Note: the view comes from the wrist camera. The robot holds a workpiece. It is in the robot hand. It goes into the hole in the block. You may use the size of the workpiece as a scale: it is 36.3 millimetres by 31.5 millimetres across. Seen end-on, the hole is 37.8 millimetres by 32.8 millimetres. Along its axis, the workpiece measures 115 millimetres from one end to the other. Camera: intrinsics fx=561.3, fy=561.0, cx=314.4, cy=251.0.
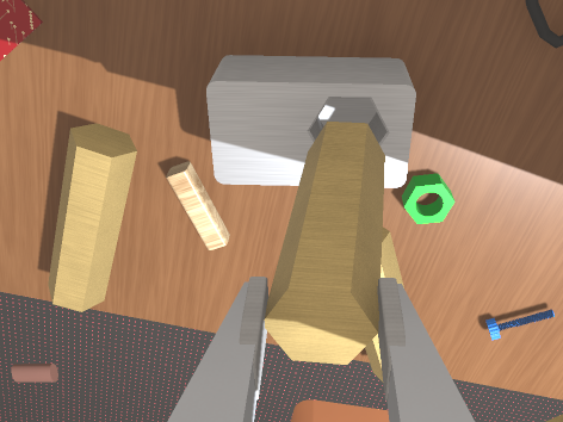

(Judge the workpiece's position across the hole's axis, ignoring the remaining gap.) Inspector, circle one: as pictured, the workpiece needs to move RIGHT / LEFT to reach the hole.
Right
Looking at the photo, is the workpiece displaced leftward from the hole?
Yes
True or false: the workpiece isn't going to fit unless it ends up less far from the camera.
True
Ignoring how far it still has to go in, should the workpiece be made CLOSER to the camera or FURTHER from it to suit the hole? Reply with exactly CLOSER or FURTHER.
CLOSER
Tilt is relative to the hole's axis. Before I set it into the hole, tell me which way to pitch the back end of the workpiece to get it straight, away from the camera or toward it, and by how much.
Toward the camera by 3°
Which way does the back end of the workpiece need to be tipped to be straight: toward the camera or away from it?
The back end needs to be tipped toward the camera.
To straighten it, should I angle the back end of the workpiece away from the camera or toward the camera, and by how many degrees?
Toward the camera, 3 degrees
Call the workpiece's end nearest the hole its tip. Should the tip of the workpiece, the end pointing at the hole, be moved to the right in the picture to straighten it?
No
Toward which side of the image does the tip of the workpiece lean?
Right
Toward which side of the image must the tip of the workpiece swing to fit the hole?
Left
